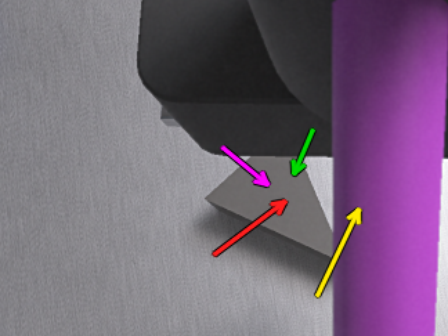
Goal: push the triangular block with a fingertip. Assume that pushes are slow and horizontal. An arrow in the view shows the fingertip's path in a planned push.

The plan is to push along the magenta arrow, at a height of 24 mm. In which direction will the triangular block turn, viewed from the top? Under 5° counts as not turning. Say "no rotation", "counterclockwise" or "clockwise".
no rotation
